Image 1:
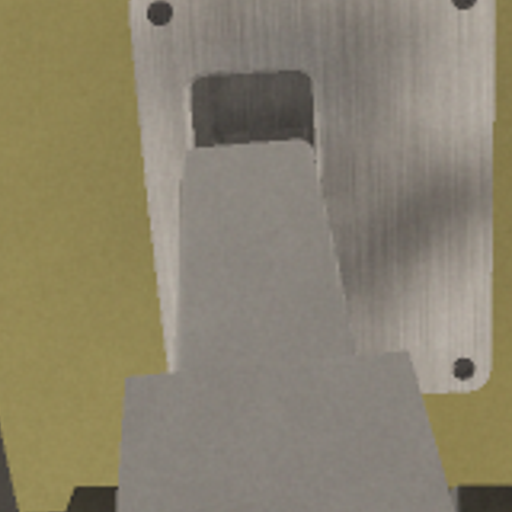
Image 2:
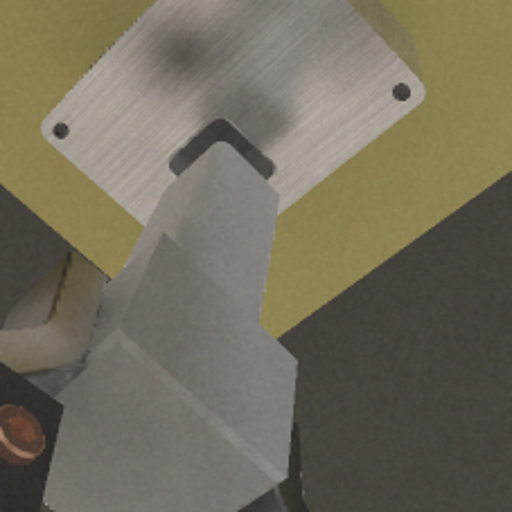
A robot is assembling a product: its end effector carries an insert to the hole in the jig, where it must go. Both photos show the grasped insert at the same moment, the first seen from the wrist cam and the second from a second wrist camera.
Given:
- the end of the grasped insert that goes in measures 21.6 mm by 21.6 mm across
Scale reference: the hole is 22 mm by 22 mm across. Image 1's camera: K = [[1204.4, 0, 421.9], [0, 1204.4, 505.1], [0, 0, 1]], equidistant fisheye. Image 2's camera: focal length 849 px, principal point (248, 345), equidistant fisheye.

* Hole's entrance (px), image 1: (253, 132)
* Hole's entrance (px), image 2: (220, 169)

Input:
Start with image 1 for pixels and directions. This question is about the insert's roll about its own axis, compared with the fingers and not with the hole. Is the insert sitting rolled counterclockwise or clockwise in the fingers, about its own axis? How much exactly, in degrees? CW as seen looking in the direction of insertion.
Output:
0°
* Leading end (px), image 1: (250, 203)

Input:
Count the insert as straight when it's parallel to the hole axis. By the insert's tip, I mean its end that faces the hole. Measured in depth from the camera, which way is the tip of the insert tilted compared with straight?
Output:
Toward the camera

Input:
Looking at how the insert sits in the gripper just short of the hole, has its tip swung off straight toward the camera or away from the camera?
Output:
Its tip has swung 5° toward the camera.
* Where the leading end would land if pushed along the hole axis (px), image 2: (234, 156)
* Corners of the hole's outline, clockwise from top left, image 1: (187, 78), (311, 70), (317, 186), (197, 194)
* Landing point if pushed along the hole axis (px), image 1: (255, 161)
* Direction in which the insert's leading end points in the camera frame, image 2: [0.09, -0.50, 0.86]
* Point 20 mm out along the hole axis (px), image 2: (208, 203)
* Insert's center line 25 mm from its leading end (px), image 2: (207, 236)
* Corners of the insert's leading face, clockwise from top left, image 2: (159, 194), (222, 136), (285, 200), (221, 254)

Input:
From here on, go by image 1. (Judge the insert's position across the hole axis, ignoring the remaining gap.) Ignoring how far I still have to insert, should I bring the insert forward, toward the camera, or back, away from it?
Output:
I should bring it forward.

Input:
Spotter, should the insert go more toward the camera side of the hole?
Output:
Yes
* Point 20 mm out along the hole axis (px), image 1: (248, 165)
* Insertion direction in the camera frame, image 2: [0.12, -0.60, 0.79]
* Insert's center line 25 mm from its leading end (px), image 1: (257, 274)
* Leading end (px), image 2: (221, 196)

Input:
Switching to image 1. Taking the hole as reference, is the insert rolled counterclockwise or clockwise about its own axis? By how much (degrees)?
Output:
0°

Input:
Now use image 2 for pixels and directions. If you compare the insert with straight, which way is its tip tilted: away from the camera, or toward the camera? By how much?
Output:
Away from the camera, 7 degrees

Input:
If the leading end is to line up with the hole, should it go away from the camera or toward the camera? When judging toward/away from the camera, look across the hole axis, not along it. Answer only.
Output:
Away
